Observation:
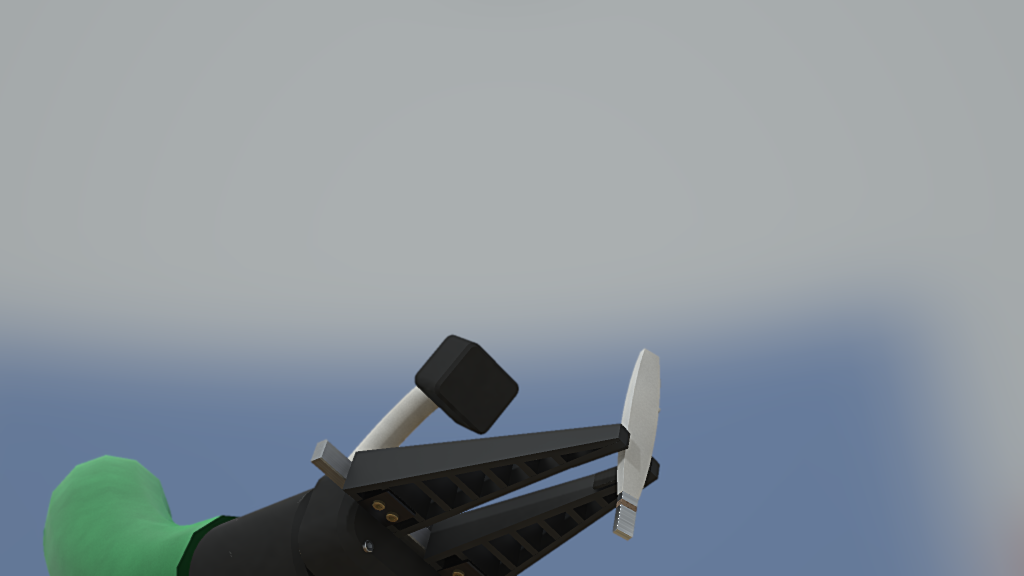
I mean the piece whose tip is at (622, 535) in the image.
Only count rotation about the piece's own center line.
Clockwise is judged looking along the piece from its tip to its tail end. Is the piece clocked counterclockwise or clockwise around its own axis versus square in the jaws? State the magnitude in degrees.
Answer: counterclockwise, 19°
